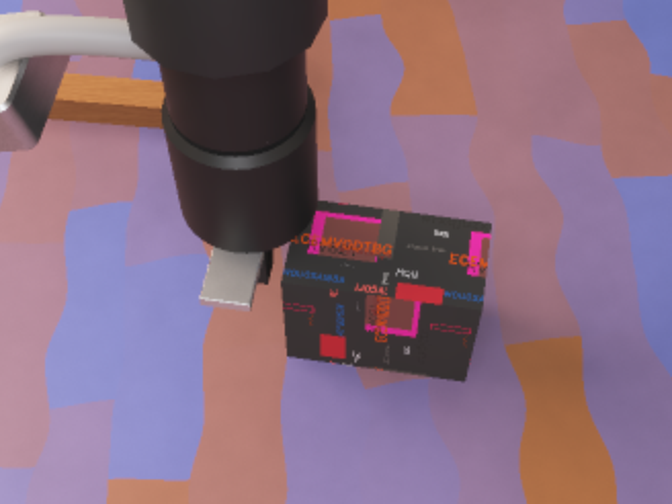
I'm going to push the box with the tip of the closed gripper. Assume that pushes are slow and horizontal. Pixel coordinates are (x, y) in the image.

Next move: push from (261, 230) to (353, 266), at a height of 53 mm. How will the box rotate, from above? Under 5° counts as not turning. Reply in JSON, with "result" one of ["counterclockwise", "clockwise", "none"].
{"result": "none"}
